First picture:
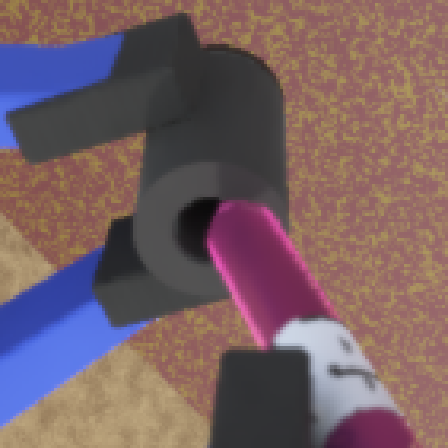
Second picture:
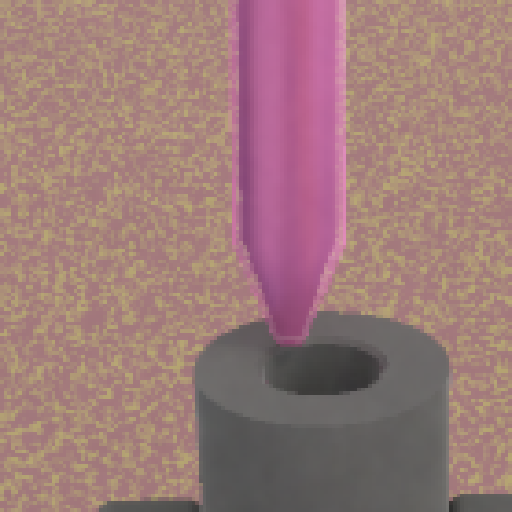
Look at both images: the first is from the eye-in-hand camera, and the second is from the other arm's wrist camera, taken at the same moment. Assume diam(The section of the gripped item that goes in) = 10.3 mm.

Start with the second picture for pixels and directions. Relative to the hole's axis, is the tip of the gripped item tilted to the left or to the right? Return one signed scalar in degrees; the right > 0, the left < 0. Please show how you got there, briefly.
Tip at (289, 343)
20 mm back along its center line: (288, 125)
If it were straight, that would be at (282, 137)
The difference has a component of 5.1 px to the right
At about 11.32 px/mm, that's 5.1 / 11.32 = 0.5 mm
Its rear end leans asin(0.5 / 20) = 1° that way, so its tip points to the left
Answer: -1
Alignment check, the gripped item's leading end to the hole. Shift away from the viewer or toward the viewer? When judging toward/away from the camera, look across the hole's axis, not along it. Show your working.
The second picture: tip at (289, 343), hole at (321, 365)
The first picture: tip at (227, 209), hole at (211, 231)
Let g be the gap along the axis, d the offset away from the second picture's camera, and s the offset to the right in the second picture
s ≈ -2.8 mm
In the second picture it looks 2.1 mm out along the axis: 0.89 g + 0.45 d = 2.1
In the first picture it looks 2.2 mm across the axis (right is positive): 0.91 d + 0.41 s = 2.2
Solving: g = 0.5 mm, d = 3.7 mm
Answer: toward
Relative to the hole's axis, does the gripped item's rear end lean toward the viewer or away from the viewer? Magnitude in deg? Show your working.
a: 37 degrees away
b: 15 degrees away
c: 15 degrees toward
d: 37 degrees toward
If it were straight, the gripped item would be seen about 64° from end-on
It's seen about 79° from end-on
Its rear end leans 79 - 64 = 15° away from the viewer, so its tip points toward the viewer
Answer: b
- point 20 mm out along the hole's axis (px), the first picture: (208, 306)
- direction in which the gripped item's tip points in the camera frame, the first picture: [-0.33, -0.37, 0.87]
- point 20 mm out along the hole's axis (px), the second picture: (316, 155)
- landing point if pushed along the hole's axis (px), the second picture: (289, 348)
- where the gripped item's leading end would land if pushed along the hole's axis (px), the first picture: (227, 207)
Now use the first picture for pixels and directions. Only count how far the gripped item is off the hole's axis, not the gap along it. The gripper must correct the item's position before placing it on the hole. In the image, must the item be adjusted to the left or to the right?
To the left
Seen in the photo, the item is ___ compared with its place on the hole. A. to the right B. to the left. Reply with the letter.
A
